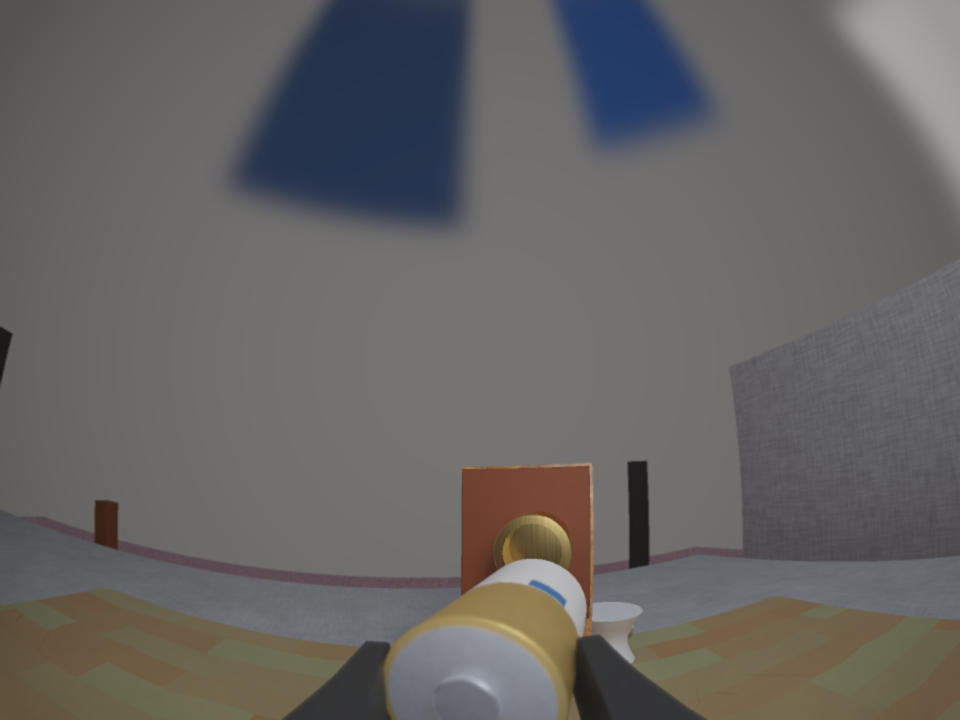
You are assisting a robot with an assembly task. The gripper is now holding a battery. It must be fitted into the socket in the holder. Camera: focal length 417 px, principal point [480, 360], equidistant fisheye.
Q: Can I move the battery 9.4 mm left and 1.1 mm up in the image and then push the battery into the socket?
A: No. Swing the battery's back end 3° right, pivoting on its tip. Then make that move, and slide it straight in.
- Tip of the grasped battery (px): [532, 609]
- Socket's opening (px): [532, 552]
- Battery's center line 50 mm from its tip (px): [468, 703]
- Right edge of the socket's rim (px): [562, 552]
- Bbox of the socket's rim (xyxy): [502, 523, 561, 580]
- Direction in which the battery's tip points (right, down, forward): [0.28, 0.30, 0.91]
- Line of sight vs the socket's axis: 11°
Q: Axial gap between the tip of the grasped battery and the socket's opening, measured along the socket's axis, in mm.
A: Hard to tell when looking along the axis: about 82 to 102 mm. A side view would settle it.
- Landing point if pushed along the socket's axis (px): [553, 554]
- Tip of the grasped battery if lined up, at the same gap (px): [493, 603]
